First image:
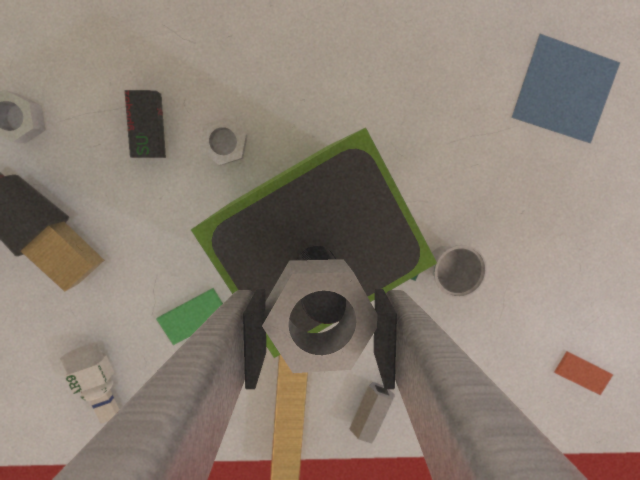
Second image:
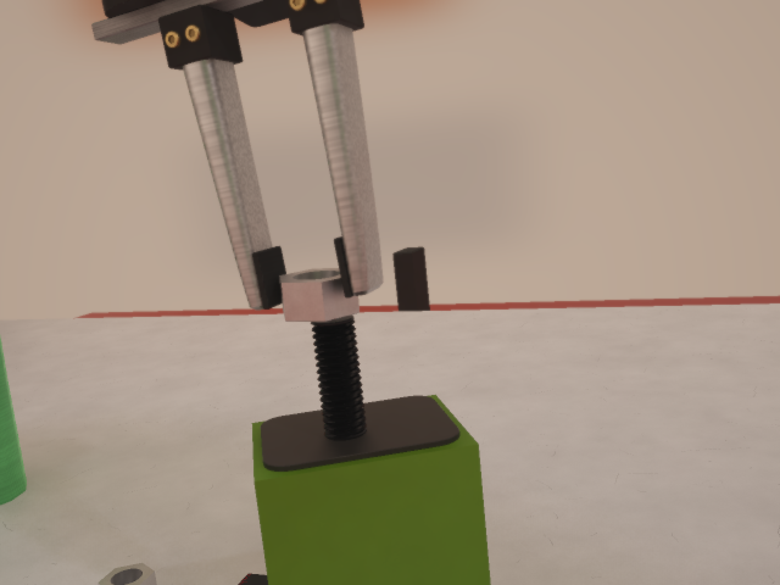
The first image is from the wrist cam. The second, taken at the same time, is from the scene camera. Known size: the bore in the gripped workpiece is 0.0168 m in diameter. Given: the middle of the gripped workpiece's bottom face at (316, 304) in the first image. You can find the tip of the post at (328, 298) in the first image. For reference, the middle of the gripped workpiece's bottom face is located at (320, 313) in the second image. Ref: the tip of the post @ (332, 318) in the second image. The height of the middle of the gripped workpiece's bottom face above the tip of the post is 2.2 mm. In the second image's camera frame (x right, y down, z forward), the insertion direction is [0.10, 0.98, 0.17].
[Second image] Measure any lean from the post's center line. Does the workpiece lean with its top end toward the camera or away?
toward
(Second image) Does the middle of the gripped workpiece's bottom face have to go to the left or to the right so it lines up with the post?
Right
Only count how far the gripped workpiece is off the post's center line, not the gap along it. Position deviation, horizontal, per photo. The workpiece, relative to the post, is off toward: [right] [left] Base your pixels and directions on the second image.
Left
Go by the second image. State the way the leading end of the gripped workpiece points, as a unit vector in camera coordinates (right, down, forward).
[0.08, 0.98, 0.20]
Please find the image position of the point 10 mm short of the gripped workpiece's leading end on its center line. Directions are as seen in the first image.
(320, 318)
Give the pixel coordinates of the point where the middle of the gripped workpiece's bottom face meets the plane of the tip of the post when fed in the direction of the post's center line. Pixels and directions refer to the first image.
(315, 302)
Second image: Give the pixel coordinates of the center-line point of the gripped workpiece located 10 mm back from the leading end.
(318, 285)
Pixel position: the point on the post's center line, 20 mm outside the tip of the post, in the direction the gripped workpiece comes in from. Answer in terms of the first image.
(338, 324)
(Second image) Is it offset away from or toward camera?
Away
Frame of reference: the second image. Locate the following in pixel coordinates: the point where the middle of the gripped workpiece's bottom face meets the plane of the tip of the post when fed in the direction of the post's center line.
(321, 319)
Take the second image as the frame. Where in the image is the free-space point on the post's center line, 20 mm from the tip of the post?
(325, 262)
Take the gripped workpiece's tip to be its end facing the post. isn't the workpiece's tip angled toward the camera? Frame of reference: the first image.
yes
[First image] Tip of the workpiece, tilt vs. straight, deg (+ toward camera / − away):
2°
